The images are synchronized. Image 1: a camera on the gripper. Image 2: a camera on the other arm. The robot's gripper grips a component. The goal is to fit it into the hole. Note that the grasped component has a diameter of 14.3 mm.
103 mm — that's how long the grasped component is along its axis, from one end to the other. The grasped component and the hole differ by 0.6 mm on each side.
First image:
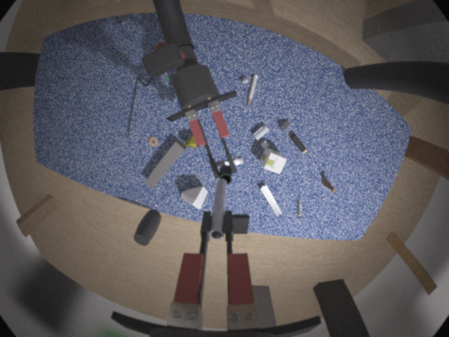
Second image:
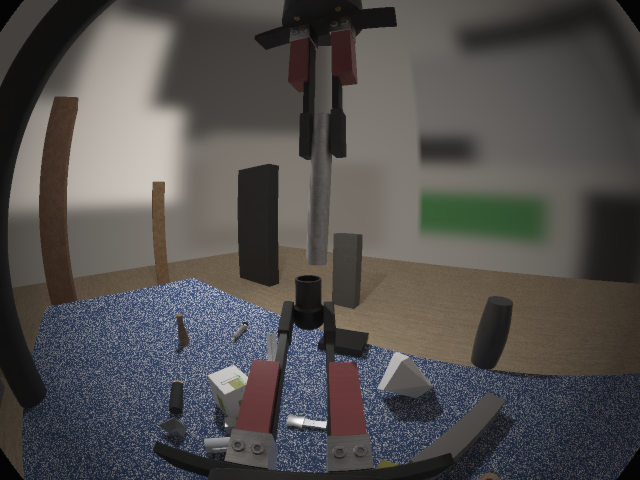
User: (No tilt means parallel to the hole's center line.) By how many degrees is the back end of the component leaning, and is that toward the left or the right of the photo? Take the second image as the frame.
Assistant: 3°, toward the right.
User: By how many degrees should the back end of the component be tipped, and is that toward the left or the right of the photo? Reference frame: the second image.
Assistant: 3°, toward the left.
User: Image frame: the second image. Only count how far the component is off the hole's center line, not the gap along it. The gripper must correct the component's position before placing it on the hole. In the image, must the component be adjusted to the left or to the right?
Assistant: To the left
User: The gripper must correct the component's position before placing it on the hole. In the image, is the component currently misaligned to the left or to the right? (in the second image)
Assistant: To the right
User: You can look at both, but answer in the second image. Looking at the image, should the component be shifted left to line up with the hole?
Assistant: Yes
